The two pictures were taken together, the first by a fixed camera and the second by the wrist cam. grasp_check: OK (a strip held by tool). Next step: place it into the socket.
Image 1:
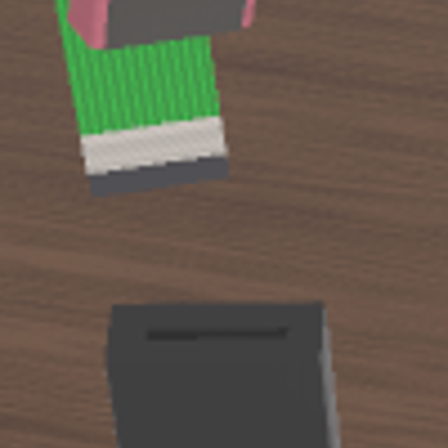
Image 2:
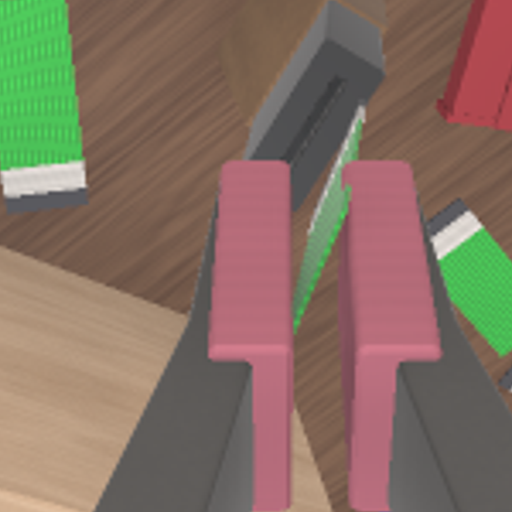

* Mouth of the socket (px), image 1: [215, 332]
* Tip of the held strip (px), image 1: [160, 185]
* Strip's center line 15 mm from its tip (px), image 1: [144, 93]
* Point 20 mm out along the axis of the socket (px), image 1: [199, 206]
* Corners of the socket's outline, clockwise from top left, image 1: [144, 328], [287, 326], [286, 336], [142, 338]
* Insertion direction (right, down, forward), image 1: [0.06, 0.71, 0.70]
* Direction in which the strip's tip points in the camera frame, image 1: [0.08, 0.66, 0.75]
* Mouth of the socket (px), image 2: [310, 127]
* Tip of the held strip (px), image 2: [340, 156]
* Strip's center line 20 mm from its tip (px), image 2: [330, 203]
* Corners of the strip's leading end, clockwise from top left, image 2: [361, 98], [367, 101], [320, 212], [314, 209]
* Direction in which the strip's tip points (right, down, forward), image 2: [0.11, -0.29, 0.95]
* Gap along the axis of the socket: 21.1 mm
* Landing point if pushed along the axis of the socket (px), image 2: [341, 110]
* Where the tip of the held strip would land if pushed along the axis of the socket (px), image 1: [178, 318]

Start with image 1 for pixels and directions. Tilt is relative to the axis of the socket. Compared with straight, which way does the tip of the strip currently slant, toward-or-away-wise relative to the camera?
Away from the camera

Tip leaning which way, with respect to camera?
Away from the camera.

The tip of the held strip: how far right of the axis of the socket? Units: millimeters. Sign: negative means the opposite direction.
-4.2

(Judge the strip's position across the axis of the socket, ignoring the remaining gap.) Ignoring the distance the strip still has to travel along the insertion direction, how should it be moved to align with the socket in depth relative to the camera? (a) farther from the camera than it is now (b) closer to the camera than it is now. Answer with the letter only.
b

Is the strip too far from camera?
Yes

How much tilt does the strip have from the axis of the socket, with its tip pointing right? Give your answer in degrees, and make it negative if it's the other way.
2

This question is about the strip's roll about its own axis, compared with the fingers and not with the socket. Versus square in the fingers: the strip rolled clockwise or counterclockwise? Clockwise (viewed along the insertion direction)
Clockwise

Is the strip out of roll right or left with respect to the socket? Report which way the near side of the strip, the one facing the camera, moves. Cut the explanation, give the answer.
Right

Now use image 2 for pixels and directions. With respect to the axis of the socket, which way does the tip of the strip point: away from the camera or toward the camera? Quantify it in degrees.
3° away

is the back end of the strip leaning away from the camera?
no

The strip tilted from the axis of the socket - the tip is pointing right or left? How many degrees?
3° right

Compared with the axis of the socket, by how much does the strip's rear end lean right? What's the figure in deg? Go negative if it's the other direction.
-3
